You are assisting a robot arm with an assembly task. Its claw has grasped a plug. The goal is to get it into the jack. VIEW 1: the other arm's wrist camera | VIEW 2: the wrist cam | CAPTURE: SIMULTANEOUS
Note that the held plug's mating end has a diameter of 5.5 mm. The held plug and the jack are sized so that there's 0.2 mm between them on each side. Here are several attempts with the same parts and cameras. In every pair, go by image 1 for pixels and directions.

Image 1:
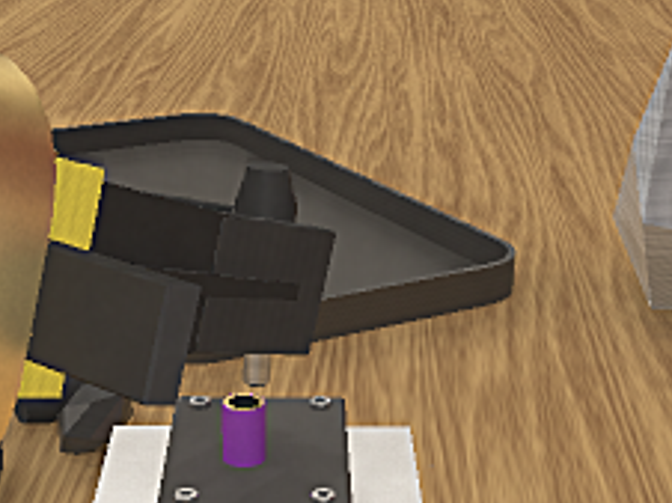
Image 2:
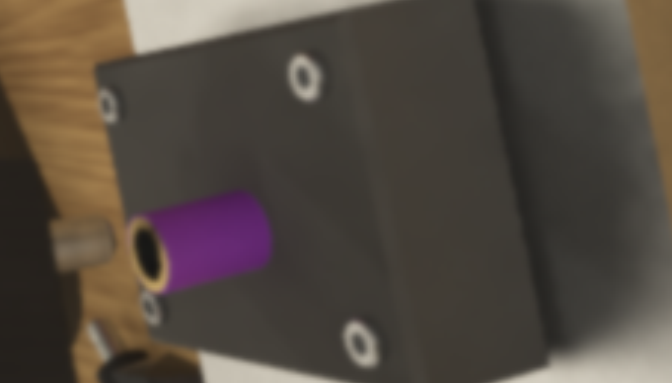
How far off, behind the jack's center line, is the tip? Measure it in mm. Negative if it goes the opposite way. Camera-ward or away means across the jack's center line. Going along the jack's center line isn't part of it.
+2.8
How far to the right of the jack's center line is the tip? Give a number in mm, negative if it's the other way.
+2.4
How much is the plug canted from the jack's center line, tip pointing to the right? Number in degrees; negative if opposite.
-3
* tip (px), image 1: [256, 383]
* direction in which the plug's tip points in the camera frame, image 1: [-0.07, 0.94, 0.35]

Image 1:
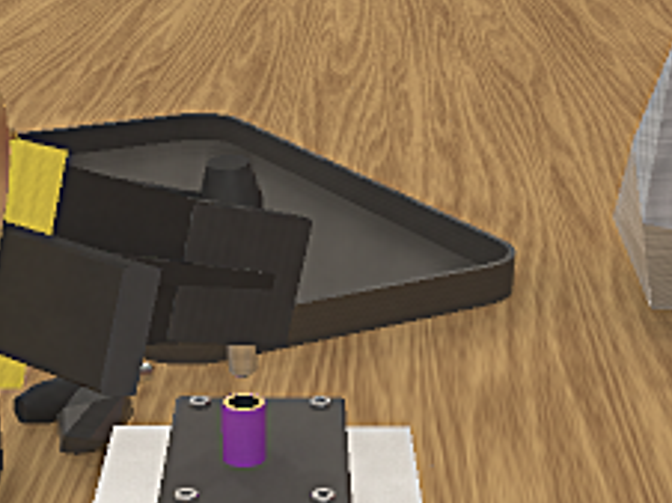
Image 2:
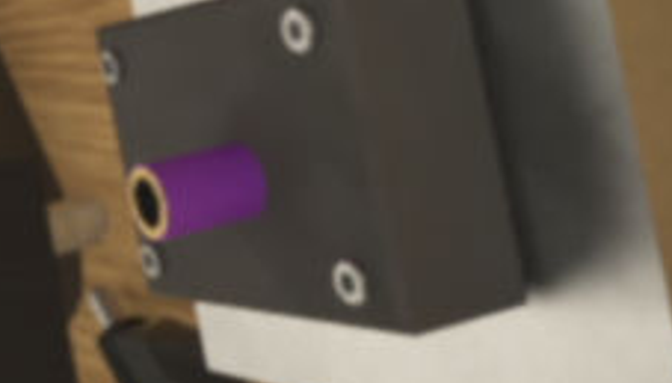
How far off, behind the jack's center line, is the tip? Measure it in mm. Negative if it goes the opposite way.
-0.1
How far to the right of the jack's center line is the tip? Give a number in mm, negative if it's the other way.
-0.1
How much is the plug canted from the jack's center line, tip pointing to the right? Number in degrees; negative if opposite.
+3
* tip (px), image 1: [243, 372]
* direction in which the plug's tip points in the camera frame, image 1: [0.03, 0.87, 0.50]

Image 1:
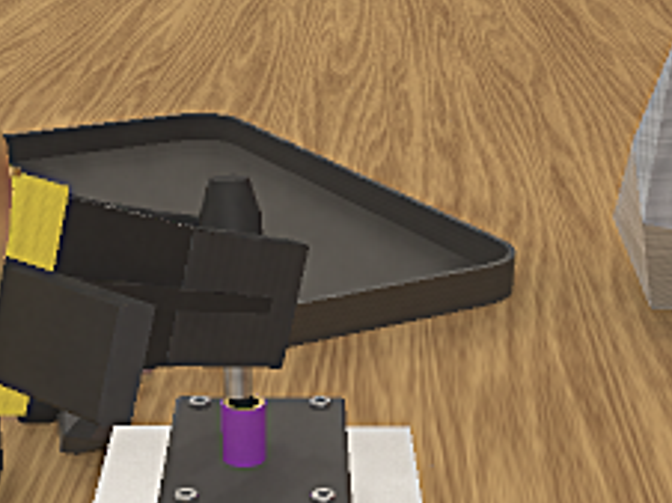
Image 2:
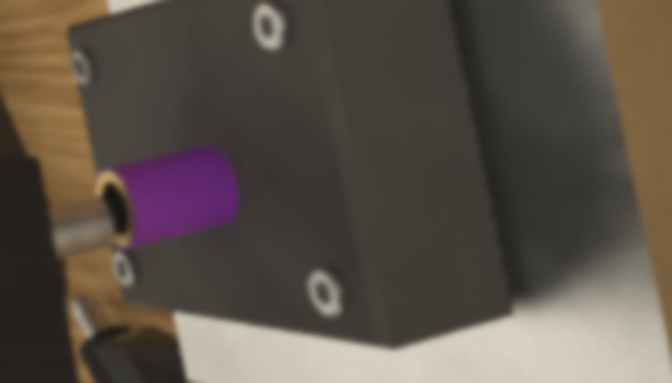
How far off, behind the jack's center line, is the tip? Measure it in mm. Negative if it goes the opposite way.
+0.8
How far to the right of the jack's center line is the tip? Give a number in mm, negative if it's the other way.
-0.9
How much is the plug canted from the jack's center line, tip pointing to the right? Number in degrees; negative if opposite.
+2
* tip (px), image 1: [239, 398]
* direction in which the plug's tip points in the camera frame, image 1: [0.03, 0.96, 0.29]

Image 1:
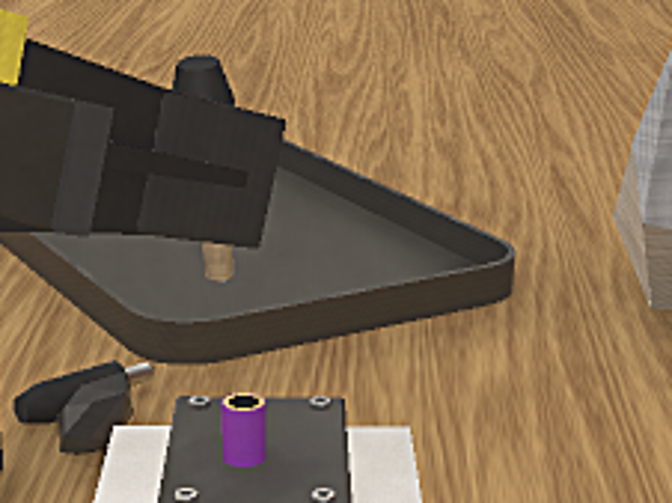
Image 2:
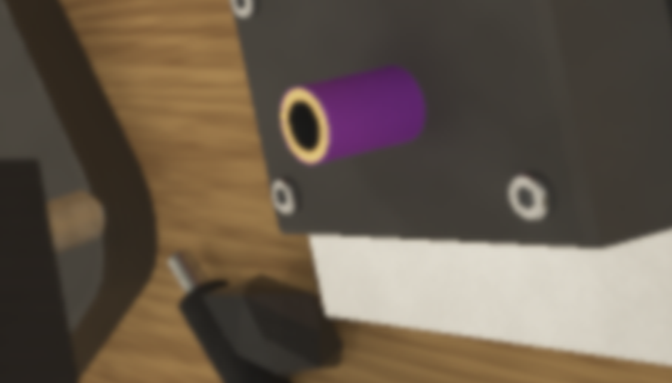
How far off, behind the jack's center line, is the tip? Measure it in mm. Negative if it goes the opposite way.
+7.8
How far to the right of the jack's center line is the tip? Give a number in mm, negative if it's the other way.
-4.3
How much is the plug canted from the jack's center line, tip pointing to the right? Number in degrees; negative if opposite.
+4
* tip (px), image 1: [220, 277]
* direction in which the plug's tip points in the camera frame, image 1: [0.05, 0.84, 0.53]
